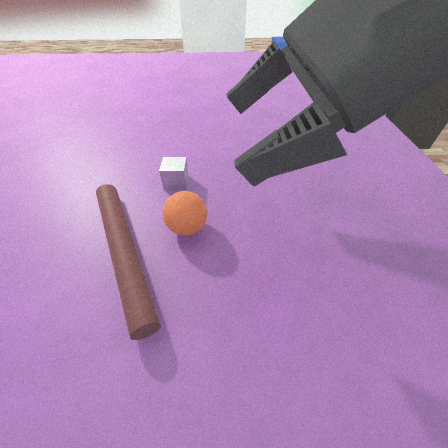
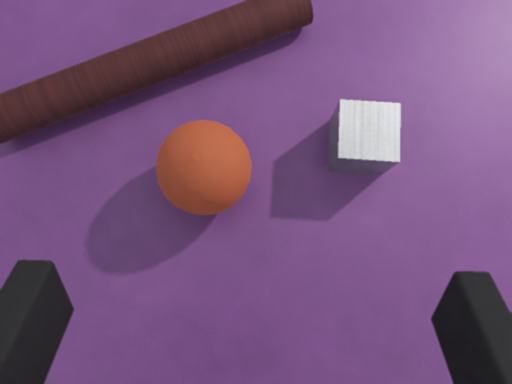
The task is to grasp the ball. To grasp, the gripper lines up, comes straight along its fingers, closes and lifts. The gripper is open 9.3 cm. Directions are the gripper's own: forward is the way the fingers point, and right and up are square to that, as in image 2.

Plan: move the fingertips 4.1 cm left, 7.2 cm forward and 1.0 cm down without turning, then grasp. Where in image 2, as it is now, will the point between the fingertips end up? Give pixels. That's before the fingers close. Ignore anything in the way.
(153, 154)

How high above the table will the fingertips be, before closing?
2.8 cm

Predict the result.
It's held firmly, and lifts cleanly.

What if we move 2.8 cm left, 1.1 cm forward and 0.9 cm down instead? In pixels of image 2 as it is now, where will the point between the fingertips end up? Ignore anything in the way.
(154, 276)

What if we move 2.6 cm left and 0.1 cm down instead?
(147, 291)
